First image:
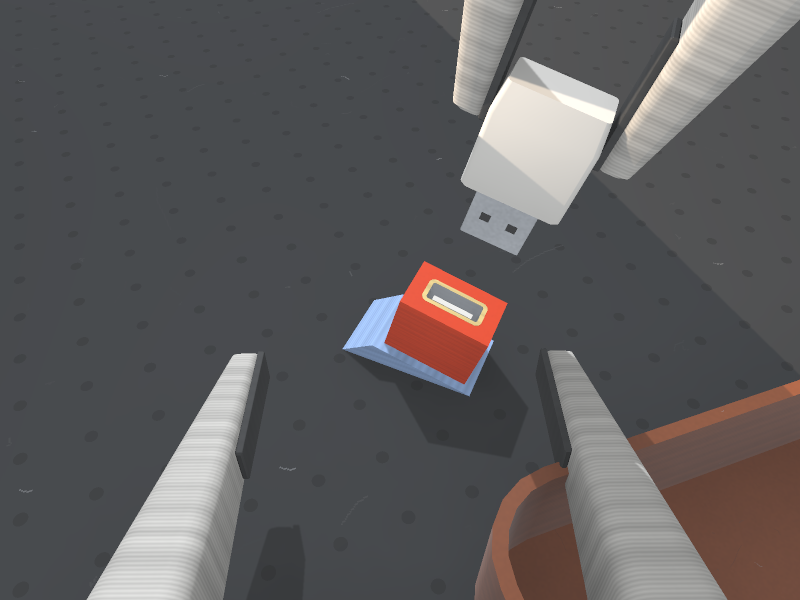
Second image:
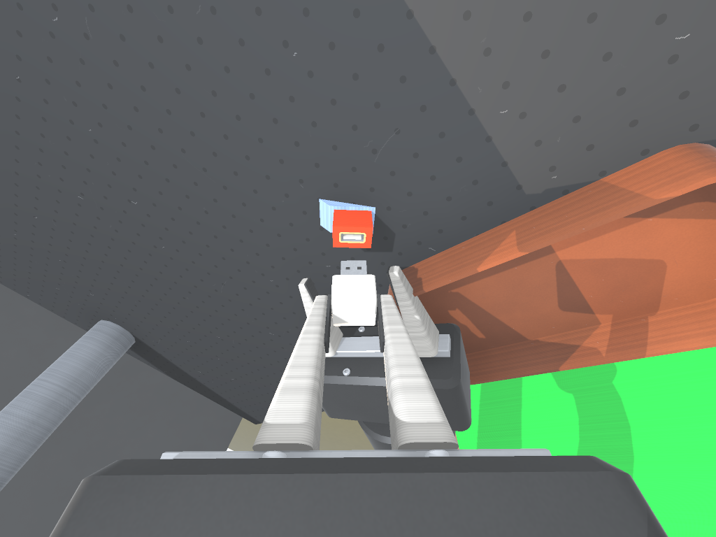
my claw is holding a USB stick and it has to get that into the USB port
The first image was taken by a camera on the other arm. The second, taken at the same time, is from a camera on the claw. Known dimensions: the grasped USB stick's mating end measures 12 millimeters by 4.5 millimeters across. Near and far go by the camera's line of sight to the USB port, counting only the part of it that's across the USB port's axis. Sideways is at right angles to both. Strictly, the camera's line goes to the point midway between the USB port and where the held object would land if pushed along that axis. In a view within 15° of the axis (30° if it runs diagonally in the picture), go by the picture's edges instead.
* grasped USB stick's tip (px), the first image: [491, 236]
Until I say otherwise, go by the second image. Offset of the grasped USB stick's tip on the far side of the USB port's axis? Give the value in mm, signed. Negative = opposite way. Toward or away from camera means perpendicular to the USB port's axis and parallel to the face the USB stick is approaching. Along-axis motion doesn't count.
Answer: -0.5
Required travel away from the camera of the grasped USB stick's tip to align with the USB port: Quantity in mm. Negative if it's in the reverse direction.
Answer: 0.5
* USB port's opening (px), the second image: [352, 237]
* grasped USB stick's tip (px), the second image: [353, 263]
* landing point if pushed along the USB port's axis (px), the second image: [353, 236]
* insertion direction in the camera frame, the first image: [-0.22, 0.59, 0.78]
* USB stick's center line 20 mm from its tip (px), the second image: [353, 294]
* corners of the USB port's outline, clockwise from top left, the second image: [340, 233], [364, 234], [363, 241], [340, 241]
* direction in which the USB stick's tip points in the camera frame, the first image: [-0.22, 0.59, 0.78]
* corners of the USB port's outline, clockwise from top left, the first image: [434, 282], [483, 307], [476, 322], [425, 296]
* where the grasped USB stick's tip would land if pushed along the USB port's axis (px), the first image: [458, 301]
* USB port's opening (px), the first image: [455, 302]
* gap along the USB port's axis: 21.8 mm
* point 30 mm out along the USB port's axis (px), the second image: [352, 276]
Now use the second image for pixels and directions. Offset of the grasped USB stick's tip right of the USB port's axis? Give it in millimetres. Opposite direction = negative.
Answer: 0.6
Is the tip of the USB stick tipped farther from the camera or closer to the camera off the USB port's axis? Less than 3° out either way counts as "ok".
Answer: ok
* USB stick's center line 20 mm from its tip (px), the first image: [530, 157]
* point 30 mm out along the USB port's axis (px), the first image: [502, 206]
